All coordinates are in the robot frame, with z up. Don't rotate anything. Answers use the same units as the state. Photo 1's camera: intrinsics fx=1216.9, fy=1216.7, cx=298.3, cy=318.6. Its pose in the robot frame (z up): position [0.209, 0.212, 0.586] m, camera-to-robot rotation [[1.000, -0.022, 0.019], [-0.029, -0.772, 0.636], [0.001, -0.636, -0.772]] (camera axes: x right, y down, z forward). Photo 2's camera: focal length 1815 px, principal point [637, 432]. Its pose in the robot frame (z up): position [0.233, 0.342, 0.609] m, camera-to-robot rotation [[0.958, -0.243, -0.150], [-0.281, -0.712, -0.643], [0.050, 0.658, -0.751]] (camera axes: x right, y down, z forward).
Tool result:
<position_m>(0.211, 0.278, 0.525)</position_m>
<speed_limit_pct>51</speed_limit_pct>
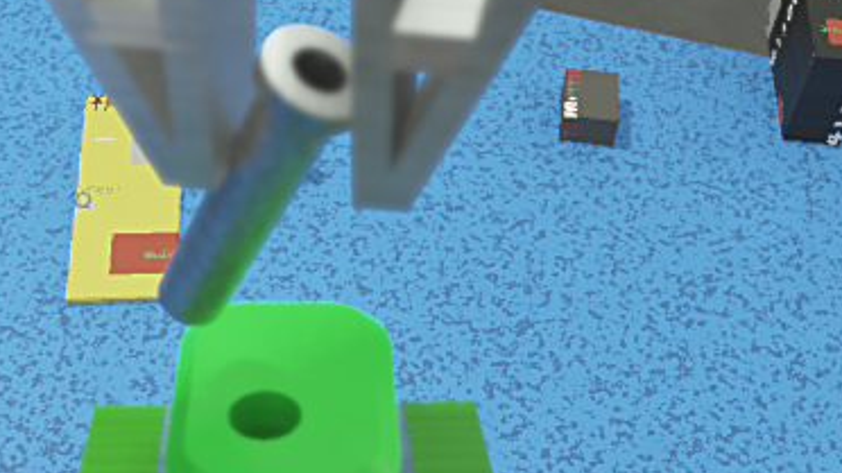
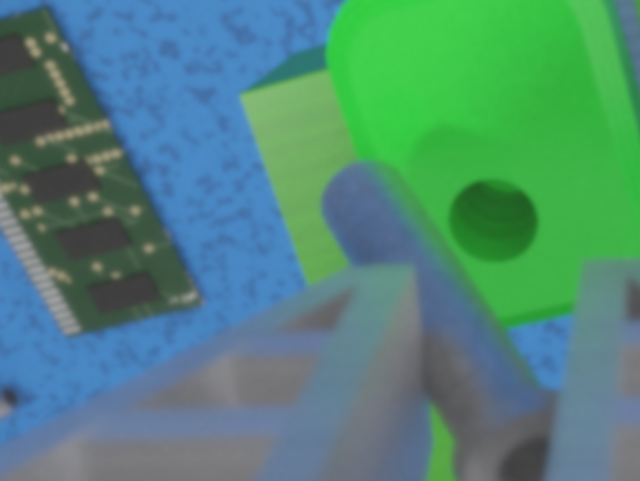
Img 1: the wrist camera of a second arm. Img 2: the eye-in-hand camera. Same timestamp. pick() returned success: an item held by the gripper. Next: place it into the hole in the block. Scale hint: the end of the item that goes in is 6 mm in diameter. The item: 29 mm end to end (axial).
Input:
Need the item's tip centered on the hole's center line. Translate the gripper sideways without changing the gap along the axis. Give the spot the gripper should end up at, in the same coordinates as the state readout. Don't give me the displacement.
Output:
(0.217, 0.272, 0.527)

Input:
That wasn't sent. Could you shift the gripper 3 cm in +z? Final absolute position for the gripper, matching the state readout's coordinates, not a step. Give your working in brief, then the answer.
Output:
Now at (0.211, 0.278, 0.525)
Move by (0.000, 0.000, 0.030)
x: 0.211 + 0.000 = 0.211
y: 0.278 + 0.000 = 0.278
z: 0.525 + 0.030 = 0.555
=> (0.211, 0.278, 0.555)
